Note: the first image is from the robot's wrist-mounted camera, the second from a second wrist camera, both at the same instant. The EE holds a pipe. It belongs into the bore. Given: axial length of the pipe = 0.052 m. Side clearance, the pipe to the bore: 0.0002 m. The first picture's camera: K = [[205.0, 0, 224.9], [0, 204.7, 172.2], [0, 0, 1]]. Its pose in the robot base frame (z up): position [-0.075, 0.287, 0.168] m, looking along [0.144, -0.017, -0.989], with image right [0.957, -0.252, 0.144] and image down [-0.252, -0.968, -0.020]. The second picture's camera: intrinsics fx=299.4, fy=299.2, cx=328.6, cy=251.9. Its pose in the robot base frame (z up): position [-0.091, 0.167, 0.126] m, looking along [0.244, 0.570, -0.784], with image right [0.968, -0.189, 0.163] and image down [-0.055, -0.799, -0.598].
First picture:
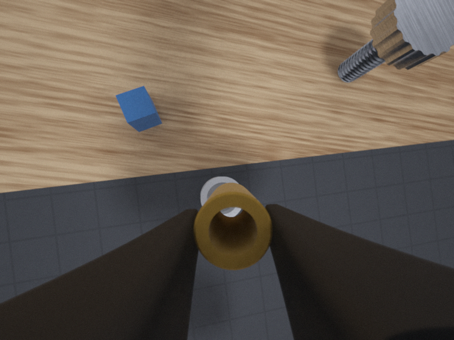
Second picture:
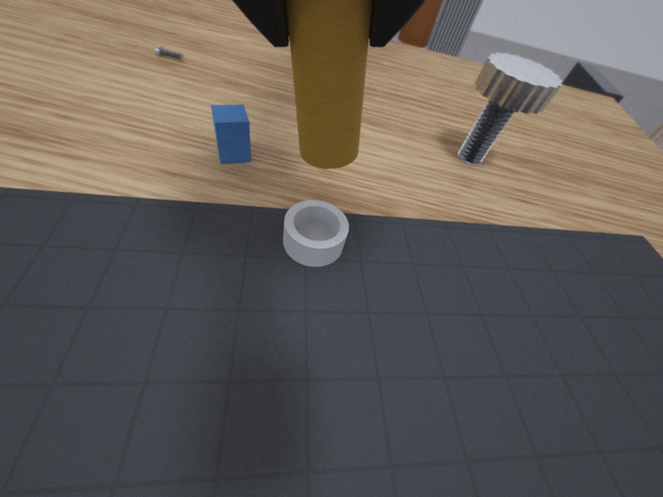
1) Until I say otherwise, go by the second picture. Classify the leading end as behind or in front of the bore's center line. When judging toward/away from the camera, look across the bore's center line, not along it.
behind

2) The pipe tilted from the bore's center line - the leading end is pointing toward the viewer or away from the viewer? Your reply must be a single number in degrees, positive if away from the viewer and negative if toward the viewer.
2

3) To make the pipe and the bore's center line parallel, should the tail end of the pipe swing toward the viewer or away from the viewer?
away

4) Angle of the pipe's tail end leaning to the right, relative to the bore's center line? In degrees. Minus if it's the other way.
-9

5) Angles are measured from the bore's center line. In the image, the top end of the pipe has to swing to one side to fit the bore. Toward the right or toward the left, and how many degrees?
Toward the right, 9°
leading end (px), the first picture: (231, 203)
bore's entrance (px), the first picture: (222, 198)
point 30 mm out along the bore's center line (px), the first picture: (229, 203)
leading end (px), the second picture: (329, 150)
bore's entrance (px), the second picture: (317, 222)
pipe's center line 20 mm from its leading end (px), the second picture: (329, 100)
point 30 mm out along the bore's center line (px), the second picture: (326, 175)
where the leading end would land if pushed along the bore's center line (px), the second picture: (315, 220)
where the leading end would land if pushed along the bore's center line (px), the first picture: (221, 196)
